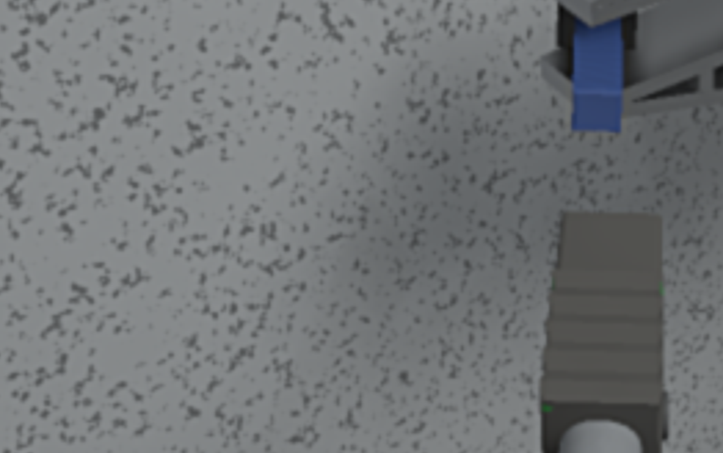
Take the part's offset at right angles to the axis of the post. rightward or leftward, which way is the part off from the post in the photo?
rightward
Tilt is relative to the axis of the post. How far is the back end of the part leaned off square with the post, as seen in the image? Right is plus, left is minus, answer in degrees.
-2.2°
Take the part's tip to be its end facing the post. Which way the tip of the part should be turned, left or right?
It should be turned to the left.
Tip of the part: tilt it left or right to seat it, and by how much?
Left by 2.2°
